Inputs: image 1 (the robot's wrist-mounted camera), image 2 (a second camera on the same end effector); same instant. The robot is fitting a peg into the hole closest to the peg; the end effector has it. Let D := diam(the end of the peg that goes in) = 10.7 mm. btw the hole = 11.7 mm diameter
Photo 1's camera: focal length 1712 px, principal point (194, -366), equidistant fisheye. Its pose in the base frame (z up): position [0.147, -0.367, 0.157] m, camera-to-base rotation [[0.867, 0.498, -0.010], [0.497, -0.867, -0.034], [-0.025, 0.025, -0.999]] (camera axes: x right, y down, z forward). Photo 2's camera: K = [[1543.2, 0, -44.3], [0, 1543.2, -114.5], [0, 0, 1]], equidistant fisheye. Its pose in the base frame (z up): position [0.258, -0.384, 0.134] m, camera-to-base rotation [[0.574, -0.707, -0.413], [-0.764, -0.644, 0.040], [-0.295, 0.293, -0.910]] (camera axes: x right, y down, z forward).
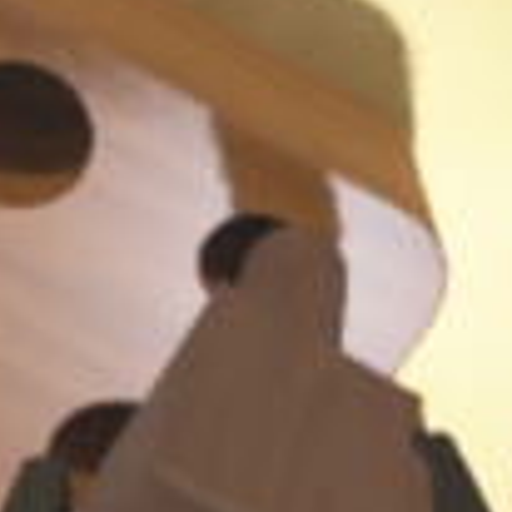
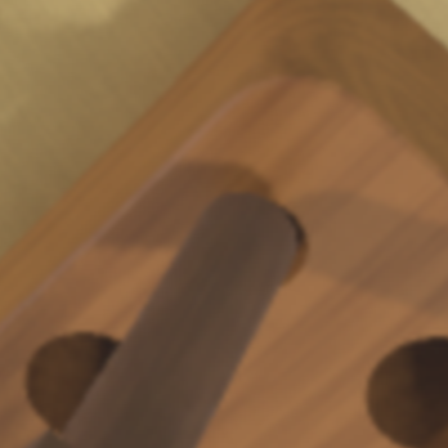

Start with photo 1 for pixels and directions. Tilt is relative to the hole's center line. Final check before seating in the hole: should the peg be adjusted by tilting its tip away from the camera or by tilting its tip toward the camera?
It should be adjusted by tilting its tip 9° toward the camera.
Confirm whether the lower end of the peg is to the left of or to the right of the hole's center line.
right
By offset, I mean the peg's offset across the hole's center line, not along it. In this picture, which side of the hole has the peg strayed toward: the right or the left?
It has strayed toward the right.
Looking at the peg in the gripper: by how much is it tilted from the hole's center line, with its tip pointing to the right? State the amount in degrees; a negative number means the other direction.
4
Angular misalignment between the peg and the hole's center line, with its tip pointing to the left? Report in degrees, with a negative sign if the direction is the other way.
-4
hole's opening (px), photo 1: (252, 264)
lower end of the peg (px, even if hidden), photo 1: (296, 273)
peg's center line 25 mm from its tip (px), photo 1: (281, 342)
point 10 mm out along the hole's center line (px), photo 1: (252, 302)
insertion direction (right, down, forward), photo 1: [0.03, -0.03, 1.00]
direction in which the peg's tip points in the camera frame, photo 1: [0.11, 0.12, 0.99]
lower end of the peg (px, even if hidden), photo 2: (251, 229)
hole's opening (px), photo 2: (254, 245)
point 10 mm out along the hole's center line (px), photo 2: (241, 294)
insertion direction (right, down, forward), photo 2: [0.29, -0.29, 0.91]
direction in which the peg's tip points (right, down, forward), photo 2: [0.44, -0.34, 0.83]
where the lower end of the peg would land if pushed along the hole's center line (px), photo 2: (256, 209)
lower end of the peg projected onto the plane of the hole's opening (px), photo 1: (295, 258)
